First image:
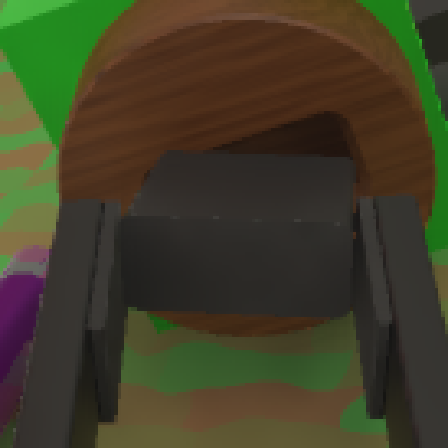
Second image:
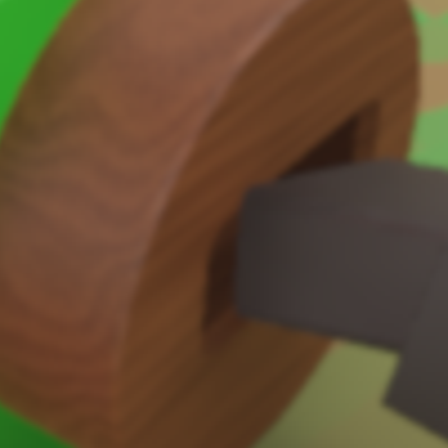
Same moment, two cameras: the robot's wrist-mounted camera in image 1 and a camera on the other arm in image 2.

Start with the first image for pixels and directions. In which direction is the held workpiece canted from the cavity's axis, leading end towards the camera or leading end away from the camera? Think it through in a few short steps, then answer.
Leading end at (256, 195)
30 mm back along its center line: (237, 259)
If it were straight, that would be at (255, 300)
The difference has a component of 37.1 px towards the camera
At about 5.26 px/mm, that's 37.1 / 5.26 = 7.1 mm
Its rear end leans asin(7.1 / 30) = 14° that way, so its leading end points away from the camera
So: away
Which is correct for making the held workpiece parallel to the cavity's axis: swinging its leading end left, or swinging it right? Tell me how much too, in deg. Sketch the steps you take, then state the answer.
Leading end at (256, 195)
30 mm back along its center line: (237, 259)
If it were straight, that would be at (255, 300)
The difference has a component of 18.0 px left
At about 6.56 px/mm, that's 18.0 / 6.56 = 2.7 mm
Its rear end leans asin(2.7 / 30) = 5° that way, so its leading end points right
So: left, 5 degrees
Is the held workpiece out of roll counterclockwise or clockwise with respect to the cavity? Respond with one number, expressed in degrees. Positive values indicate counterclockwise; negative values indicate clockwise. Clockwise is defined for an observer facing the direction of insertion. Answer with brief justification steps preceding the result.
Across its leading end, its midline runs from (159, 191) to (354, 199)
Matched to the cavity, that would run from (165, 224) to (349, 165)
So it's rolled about 21° clockwise
So: -21
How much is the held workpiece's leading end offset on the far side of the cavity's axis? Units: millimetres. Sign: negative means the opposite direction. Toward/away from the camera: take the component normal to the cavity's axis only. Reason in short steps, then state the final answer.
The first image: leading end at (256, 195), cavity at (256, 185)
The second image: leading end at (318, 233), cavity at (295, 222)
Let g be the gap along the axis, d the offset away from the first image's camera, and s the offset to the right in the first image
s ≈ 0.0 mm
In the first image it looks 1.7 mm out along the axis: 0.53 g + 0.85 d = 1.7
In the second image it looks 3.1 mm out along the axis: 0.93 g + 0.12 d + 0.36 s = 3.1
Solving: g = 3.3 mm, d = -0.1 mm
So: -0.1
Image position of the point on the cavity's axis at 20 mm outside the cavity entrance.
(255, 250)
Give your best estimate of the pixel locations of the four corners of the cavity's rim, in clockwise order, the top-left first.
(148, 179), (336, 118), (364, 191), (182, 248)
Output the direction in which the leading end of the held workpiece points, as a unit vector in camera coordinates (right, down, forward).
[0.09, -0.35, 0.93]
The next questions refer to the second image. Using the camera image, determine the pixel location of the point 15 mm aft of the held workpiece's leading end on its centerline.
(430, 255)
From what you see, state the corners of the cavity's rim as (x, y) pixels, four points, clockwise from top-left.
(218, 239), (375, 106), (360, 208), (208, 347)
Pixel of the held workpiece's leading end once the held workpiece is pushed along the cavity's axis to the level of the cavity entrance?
(295, 222)
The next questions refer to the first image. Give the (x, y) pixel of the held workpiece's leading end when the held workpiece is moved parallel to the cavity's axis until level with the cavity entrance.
(256, 185)
